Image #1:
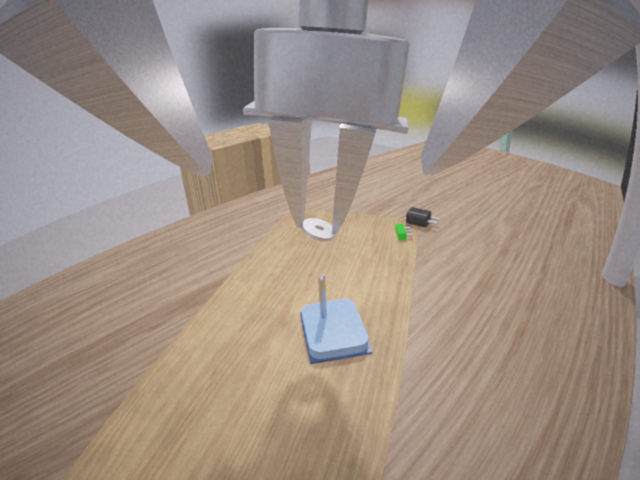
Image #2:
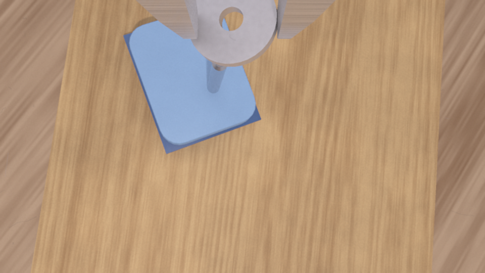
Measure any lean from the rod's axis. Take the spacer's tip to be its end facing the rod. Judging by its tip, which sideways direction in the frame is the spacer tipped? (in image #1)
Left
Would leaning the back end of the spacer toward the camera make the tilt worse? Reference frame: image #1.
Yes
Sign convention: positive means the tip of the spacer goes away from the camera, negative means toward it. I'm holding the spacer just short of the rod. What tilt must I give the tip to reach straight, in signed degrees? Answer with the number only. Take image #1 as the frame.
-4.8
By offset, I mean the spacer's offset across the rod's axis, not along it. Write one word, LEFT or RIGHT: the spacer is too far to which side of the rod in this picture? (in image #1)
LEFT
